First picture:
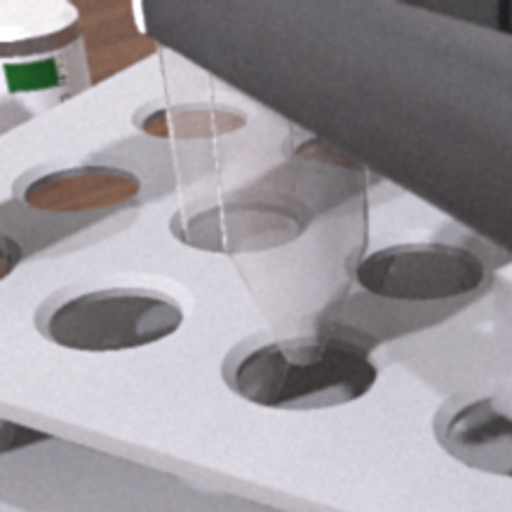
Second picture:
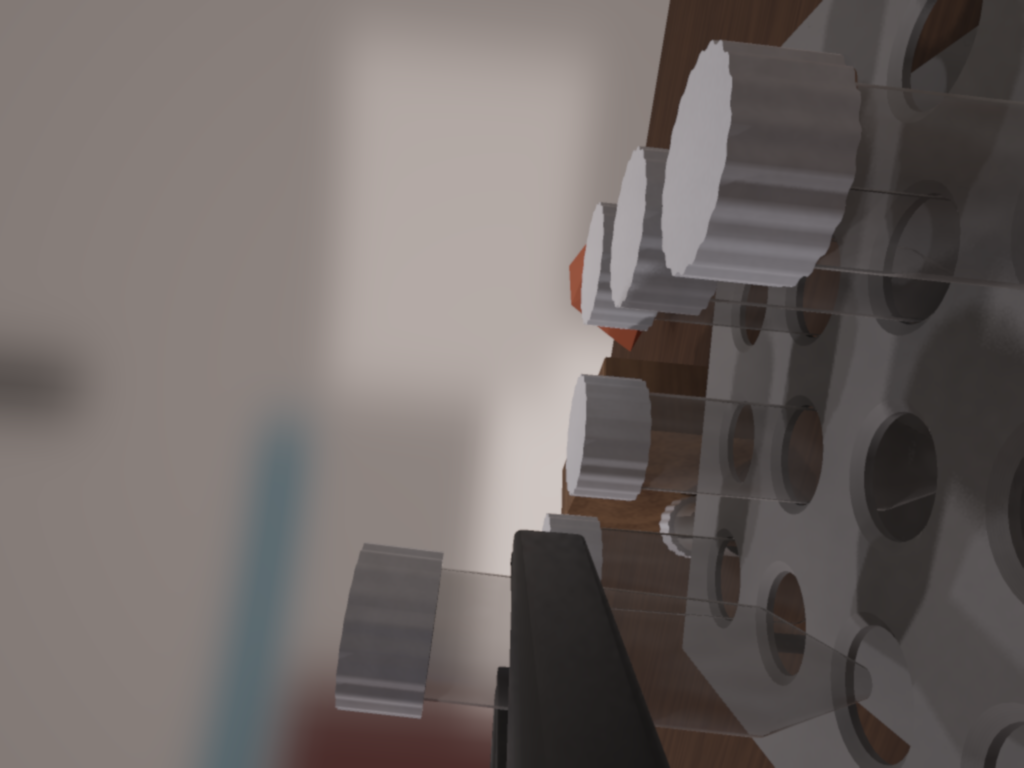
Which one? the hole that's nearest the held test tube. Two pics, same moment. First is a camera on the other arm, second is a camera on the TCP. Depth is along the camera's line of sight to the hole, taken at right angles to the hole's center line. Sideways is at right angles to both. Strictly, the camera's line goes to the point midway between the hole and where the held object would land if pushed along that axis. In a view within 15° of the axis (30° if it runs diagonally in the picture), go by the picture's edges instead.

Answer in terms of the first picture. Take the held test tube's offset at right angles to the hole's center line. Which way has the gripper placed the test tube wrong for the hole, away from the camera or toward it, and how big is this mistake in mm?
Away from the camera, 1.4 mm.
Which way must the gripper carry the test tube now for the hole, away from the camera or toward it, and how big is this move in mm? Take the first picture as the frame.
Toward the camera, 1.4 mm.
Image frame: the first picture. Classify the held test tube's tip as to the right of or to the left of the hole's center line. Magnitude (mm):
0.3 mm left
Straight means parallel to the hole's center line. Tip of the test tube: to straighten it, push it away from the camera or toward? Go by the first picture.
Away
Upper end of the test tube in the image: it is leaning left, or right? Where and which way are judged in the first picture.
right
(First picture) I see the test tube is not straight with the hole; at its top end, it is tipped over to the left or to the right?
It is tipped to the right.
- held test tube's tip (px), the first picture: (303,356)
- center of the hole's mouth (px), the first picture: (305,363)
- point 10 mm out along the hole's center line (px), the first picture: (300,298)
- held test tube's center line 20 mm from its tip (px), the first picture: (295,220)
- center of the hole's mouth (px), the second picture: (868,692)
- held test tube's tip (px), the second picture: (863,682)
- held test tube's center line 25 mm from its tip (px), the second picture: (706,664)
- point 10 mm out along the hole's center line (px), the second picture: (804,687)
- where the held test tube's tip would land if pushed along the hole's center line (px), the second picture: (865,682)
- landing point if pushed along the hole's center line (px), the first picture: (303,358)
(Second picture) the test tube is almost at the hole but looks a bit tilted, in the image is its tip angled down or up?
its tip is angled down.
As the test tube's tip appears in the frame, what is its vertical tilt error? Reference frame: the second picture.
Tip tilted down
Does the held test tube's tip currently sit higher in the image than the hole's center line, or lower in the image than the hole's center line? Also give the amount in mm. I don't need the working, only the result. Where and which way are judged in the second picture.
1.3 mm higher
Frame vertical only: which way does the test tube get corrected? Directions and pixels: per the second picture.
Toward the bottom
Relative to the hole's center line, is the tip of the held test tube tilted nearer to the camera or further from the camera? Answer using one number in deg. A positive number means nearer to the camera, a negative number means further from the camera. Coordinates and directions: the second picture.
-1
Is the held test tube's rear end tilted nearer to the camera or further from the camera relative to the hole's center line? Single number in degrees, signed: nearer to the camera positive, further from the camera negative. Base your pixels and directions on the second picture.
1
